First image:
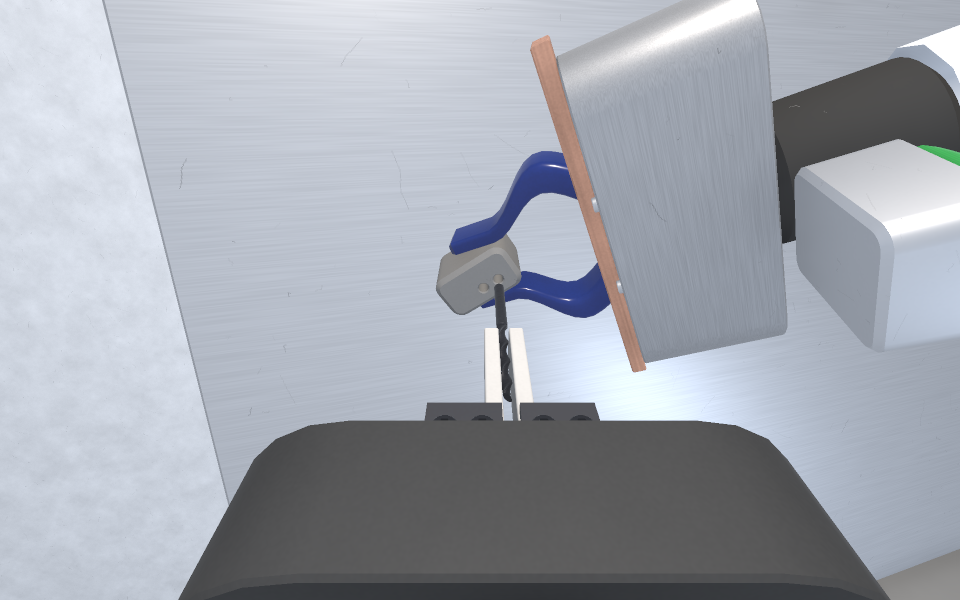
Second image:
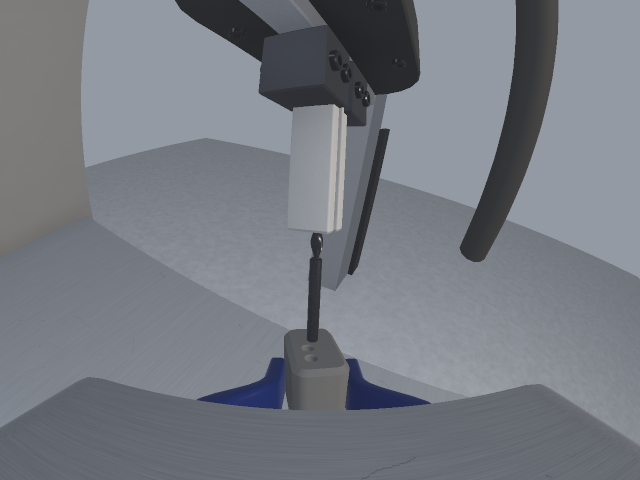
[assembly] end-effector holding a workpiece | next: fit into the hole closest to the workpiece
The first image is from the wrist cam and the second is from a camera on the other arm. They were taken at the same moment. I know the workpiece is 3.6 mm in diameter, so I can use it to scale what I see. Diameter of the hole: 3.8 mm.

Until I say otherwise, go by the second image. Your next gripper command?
It's lined up and straight, so slide it straight in.
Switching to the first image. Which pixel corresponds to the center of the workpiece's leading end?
(498, 287)
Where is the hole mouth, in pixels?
(498, 279)
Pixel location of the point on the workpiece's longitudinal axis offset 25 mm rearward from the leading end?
(501, 324)
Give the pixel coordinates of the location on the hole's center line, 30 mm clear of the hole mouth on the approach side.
(501, 321)
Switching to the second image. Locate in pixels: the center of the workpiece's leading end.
(312, 340)
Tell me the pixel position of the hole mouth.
(311, 358)
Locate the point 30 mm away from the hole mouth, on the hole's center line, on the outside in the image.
(315, 268)
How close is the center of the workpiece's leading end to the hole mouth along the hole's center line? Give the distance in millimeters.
6.6 mm
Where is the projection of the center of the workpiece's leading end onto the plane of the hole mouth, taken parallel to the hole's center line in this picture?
(311, 358)
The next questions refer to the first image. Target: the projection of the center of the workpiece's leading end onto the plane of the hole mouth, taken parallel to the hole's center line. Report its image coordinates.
(498, 279)
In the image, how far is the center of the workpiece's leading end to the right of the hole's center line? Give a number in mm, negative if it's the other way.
0.0
